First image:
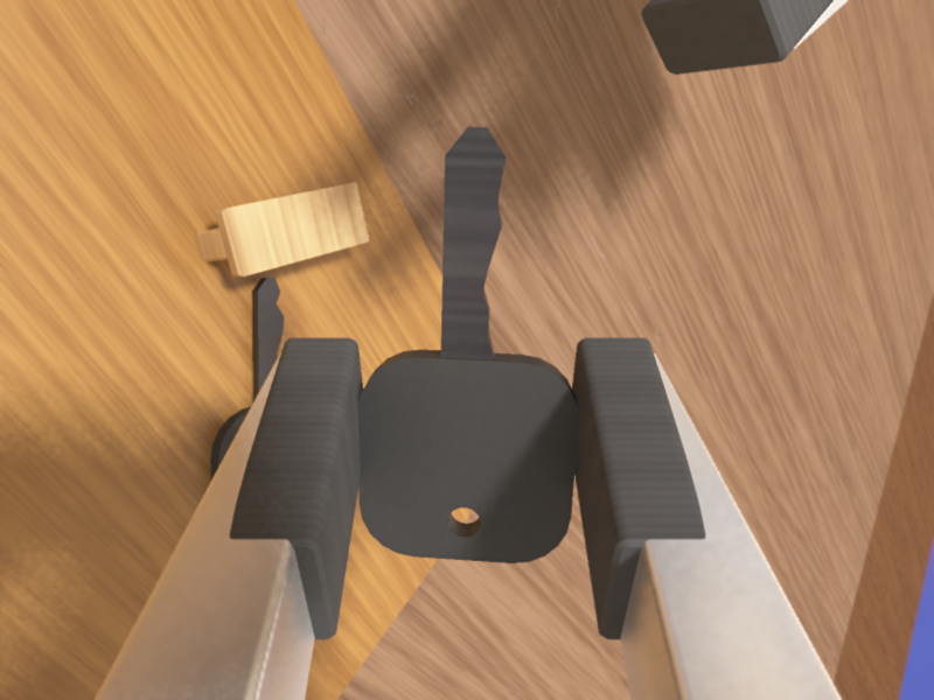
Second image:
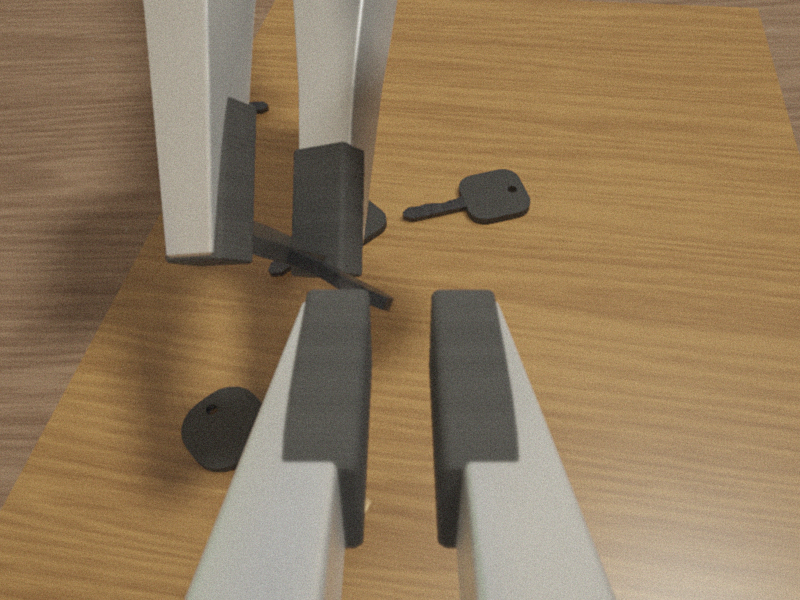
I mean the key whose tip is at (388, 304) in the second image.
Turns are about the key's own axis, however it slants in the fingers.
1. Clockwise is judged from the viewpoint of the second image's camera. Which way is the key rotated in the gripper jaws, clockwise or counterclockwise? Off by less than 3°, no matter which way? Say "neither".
clockwise
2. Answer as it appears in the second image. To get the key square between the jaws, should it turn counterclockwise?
yes
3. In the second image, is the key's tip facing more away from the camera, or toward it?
toward
